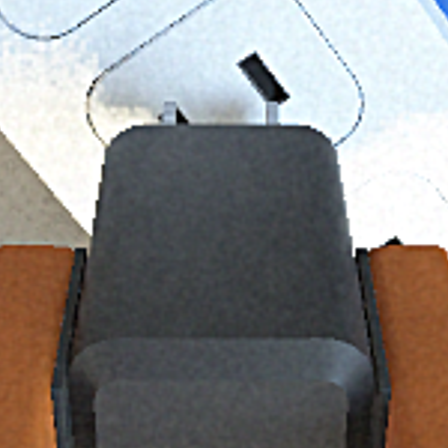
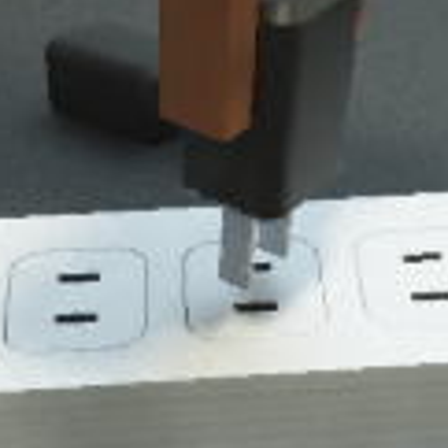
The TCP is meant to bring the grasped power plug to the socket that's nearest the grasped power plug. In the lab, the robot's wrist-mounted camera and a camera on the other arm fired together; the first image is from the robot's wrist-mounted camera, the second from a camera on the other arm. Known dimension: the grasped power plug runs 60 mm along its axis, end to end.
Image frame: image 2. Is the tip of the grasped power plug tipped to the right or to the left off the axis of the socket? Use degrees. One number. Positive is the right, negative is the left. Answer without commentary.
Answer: -5
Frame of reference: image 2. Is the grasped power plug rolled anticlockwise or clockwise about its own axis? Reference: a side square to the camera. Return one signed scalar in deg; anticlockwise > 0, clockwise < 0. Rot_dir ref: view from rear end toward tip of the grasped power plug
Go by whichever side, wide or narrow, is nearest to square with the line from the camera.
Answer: -30
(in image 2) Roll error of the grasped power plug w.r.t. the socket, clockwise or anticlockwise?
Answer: clockwise
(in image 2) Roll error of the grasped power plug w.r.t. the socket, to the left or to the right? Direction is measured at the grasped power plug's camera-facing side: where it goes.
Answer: left
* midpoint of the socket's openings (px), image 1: (223,107)
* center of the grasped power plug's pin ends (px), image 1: (221,122)
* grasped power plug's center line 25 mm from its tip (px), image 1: (221,231)
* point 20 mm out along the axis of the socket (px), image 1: (216,175)
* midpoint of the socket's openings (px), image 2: (253,287)
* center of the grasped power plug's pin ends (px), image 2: (253,268)
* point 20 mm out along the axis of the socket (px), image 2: (250,195)
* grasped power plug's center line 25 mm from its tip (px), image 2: (263,152)
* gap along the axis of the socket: 0.004 m
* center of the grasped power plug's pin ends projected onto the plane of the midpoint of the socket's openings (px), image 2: (254,287)
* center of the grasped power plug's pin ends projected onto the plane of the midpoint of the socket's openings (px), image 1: (222,109)
